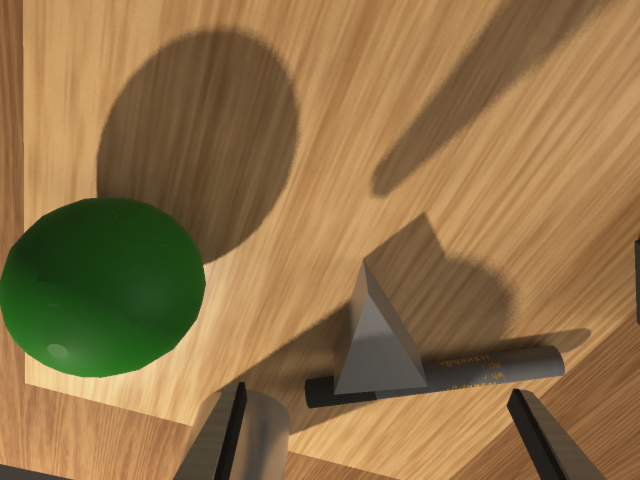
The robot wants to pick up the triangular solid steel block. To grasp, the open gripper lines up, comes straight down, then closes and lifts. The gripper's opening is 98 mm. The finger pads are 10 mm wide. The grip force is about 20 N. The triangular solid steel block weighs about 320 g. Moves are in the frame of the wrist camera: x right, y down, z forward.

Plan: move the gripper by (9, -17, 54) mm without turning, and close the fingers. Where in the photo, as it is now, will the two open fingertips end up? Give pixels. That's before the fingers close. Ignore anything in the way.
(284, 314) and (473, 318)

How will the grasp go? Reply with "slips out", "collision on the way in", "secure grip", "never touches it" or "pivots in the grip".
secure grip

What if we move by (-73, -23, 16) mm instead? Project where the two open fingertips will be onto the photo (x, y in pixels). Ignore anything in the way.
(79, 319) and (312, 324)

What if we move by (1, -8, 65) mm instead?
(271, 327) and (449, 331)

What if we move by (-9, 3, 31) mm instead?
(240, 370) and (454, 375)

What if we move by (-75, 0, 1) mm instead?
(49, 388) and (306, 395)

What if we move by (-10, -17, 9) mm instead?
(227, 337) and (472, 342)

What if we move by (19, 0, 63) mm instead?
(303, 343) and (483, 346)
